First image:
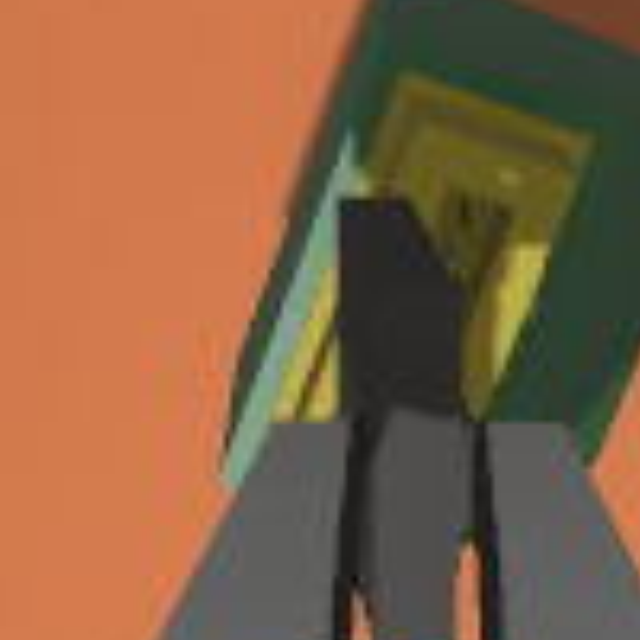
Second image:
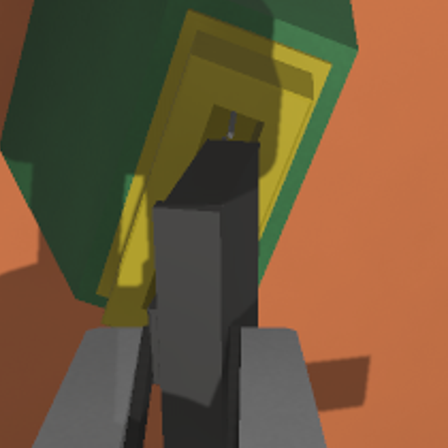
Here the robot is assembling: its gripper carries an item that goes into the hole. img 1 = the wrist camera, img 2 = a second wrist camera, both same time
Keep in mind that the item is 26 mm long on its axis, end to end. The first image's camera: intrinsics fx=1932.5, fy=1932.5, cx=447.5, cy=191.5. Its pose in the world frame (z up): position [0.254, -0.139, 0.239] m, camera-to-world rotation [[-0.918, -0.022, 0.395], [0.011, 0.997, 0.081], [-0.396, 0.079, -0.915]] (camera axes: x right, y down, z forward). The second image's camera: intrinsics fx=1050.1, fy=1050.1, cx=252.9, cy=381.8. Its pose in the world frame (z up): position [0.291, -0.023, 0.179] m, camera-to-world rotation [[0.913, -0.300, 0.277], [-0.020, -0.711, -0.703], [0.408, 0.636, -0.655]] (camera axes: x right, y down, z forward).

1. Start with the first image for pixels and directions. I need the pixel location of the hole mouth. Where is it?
x=422, y=346

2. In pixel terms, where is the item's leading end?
x=371, y=356

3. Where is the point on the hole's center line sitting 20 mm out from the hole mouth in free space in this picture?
x=430, y=423

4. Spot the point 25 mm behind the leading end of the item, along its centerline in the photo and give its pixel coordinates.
x=415, y=476

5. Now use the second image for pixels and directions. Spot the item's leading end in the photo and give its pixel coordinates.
x=234, y=258

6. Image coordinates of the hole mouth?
x=199, y=220

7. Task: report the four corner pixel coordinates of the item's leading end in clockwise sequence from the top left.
x=207, y=138, x=260, y=141, x=257, y=366, x=211, y=362

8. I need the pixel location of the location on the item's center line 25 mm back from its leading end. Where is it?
x=192, y=347

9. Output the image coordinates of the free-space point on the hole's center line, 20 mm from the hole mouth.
x=186, y=291

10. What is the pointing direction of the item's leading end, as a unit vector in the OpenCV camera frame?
[0.17, -0.50, 0.85]

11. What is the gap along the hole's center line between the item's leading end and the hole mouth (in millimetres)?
8 mm

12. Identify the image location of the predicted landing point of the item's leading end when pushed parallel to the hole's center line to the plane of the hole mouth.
x=237, y=233

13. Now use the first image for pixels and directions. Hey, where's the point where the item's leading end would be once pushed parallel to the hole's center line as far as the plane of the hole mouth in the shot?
x=370, y=329

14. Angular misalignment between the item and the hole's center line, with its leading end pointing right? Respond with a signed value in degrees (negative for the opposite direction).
-7.7

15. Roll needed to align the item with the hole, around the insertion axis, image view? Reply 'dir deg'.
cw 20.1

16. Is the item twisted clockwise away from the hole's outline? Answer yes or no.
No

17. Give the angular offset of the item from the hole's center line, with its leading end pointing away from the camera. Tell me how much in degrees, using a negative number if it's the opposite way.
-3.9

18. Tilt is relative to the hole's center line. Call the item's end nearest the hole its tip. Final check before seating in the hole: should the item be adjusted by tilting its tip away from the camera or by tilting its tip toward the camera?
It should be adjusted by tilting its tip 3.9° away from the camera.

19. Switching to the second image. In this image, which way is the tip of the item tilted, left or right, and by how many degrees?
Right, 8.3 degrees
